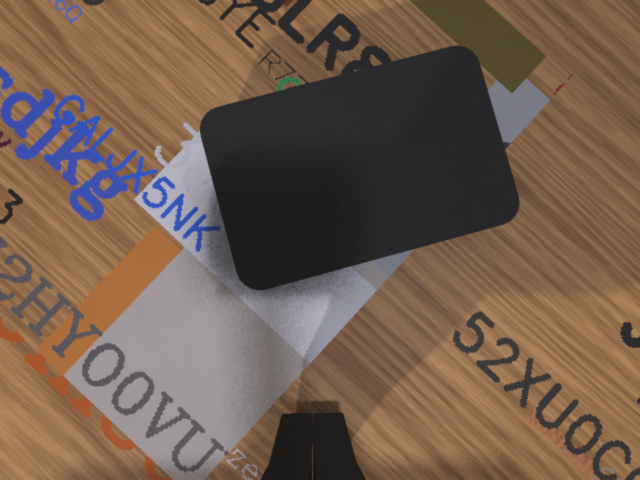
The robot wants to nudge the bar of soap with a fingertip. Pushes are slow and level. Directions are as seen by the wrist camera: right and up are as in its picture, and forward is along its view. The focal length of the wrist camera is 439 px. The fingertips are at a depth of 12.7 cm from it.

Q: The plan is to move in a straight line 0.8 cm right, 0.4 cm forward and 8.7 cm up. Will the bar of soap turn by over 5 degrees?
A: Yes.

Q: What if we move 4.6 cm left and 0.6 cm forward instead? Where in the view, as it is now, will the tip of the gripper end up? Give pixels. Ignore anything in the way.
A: (160, 432)
